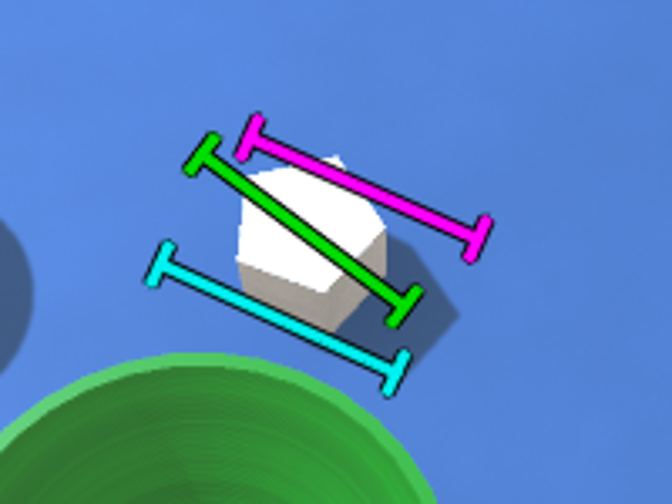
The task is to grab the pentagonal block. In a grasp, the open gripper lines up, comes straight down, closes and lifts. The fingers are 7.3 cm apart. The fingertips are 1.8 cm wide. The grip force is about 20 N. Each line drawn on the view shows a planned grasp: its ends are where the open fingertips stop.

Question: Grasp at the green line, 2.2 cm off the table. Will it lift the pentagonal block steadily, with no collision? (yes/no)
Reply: yes
